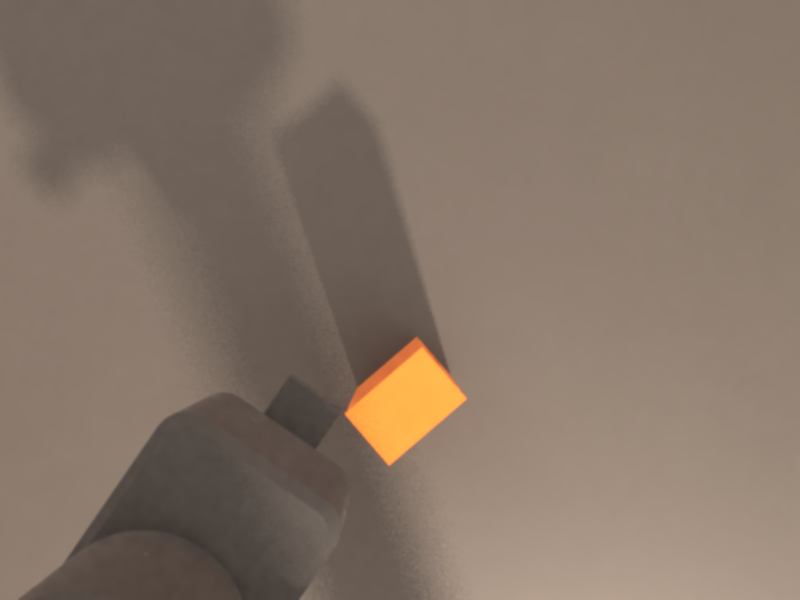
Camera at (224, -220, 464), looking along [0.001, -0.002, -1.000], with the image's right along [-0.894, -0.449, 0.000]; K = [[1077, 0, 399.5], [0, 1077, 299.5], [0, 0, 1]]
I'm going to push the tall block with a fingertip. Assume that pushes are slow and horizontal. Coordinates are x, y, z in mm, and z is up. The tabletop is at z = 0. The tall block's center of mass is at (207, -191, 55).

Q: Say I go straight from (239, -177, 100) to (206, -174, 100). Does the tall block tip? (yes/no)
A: yes

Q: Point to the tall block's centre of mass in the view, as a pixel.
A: (404, 392)
